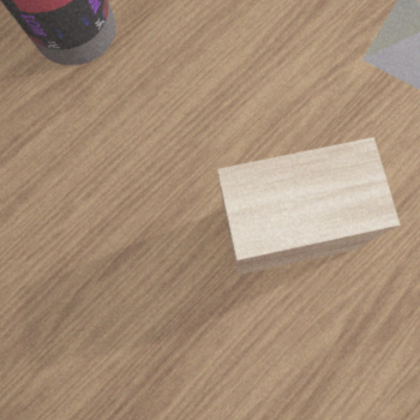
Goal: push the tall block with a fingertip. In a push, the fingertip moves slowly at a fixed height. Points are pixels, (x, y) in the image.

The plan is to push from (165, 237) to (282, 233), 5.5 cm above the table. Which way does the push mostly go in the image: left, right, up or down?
right

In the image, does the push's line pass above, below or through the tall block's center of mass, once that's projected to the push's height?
Below it

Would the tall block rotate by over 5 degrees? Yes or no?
Yes
